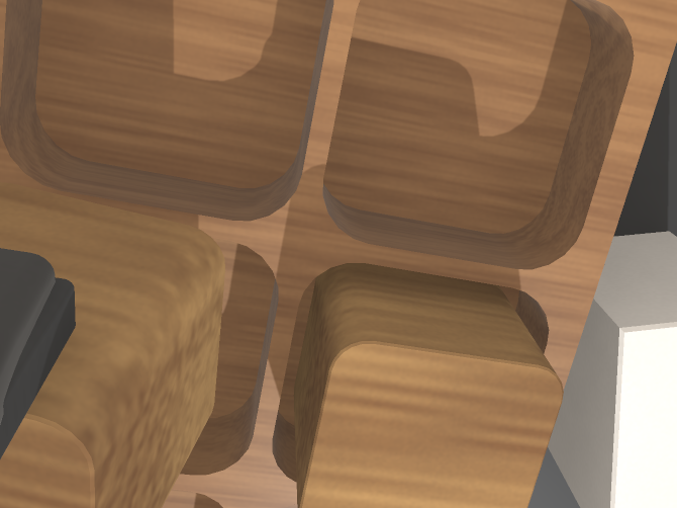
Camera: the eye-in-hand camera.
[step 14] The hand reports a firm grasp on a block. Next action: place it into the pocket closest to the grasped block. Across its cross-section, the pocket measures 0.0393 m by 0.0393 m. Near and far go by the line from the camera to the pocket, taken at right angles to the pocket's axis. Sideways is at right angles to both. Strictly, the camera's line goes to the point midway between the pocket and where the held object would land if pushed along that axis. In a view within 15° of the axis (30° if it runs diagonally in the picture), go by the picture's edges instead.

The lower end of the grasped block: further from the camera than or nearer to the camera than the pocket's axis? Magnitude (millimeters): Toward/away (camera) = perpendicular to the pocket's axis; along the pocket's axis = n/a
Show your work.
Leading end at (102, 310), pocket at (130, 353)
Gap along the axis ≈ 8.8 mm
Pushed straight in, it lands at (114, 285)
Its miss has a component of 57.8 px nearer to the camera
Scale that way ≈ 6.35 px/mm
Offset = 57.8 / 6.35 = 9.1 mm
Answer: 9.1 mm nearer

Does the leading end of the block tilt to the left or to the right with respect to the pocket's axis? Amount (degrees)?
10° right

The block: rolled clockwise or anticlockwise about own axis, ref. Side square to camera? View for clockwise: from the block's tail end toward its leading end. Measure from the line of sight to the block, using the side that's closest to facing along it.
Anticlockwise

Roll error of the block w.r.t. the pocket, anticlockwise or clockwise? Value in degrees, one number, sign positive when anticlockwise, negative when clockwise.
2

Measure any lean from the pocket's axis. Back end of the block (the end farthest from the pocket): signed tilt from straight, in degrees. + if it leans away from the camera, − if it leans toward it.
16°

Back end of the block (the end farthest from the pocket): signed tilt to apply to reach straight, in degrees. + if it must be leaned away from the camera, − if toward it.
-16°

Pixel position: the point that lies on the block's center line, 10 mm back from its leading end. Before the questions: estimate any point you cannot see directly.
(65, 355)

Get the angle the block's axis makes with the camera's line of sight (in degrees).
43

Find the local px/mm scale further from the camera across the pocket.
6.2

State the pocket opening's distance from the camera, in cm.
12.9 cm

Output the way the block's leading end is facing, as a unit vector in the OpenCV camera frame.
[0.14, -0.51, 0.85]

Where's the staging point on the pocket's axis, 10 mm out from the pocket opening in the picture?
(118, 386)

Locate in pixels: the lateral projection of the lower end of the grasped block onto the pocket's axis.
(120, 382)

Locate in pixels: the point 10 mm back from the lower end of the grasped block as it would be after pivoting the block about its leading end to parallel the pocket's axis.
(86, 343)

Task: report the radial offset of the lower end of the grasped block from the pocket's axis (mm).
10.7
